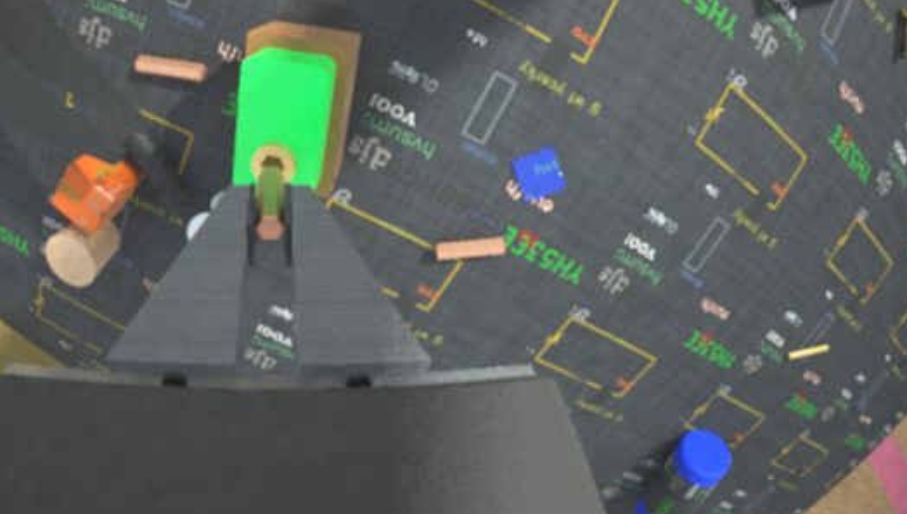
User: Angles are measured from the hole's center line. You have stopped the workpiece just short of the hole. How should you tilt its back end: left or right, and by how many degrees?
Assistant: Left, 13°

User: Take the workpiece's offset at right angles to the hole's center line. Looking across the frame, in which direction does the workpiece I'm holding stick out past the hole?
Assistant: To the right.

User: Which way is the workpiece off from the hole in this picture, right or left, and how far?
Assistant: Right, 1.9 mm

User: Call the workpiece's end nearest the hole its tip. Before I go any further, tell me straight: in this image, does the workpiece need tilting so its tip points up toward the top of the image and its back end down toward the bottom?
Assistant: No

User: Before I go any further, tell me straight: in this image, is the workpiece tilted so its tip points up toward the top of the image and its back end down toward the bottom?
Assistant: Yes
